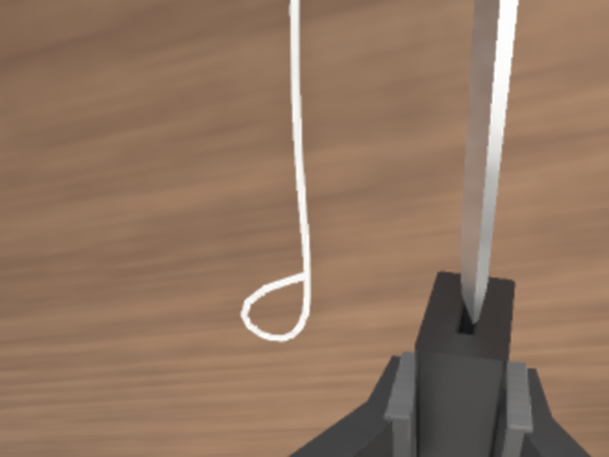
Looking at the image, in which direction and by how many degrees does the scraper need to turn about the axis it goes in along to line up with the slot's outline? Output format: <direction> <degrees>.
clockwise 18

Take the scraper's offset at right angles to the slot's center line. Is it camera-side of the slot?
Yes.
